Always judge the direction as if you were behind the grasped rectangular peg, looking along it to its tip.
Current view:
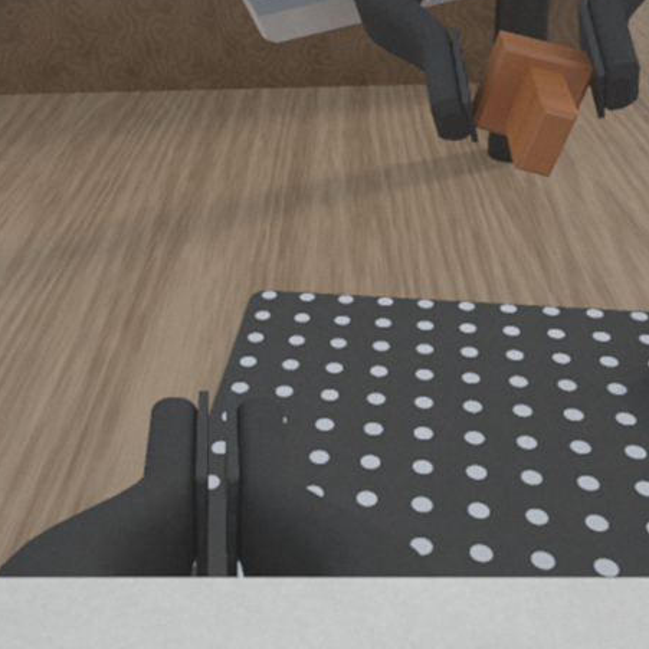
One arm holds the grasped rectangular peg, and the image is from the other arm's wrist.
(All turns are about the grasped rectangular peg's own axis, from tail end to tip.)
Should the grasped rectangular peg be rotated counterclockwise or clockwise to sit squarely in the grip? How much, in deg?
29.2 degrees clockwise
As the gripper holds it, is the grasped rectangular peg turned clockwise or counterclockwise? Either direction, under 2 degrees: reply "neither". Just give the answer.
Counterclockwise
